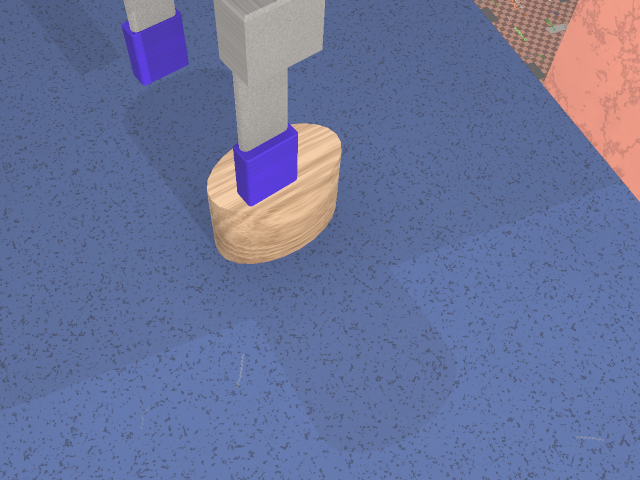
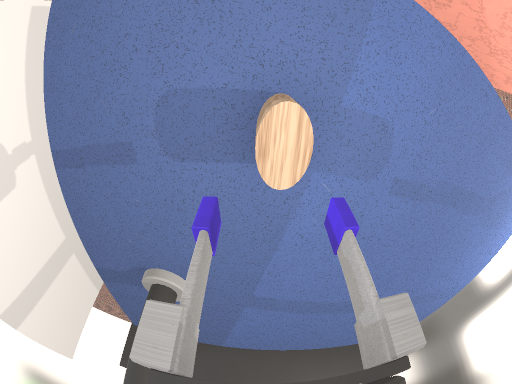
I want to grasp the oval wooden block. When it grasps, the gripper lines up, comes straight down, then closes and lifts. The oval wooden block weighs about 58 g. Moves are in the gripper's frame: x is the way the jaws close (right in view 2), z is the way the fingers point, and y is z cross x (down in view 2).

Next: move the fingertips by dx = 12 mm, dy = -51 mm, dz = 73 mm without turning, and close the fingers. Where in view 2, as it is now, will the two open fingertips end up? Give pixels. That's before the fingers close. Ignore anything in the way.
(244, 103) and (325, 107)

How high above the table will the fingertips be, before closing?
8 mm

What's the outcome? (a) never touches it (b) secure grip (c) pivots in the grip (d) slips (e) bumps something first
b
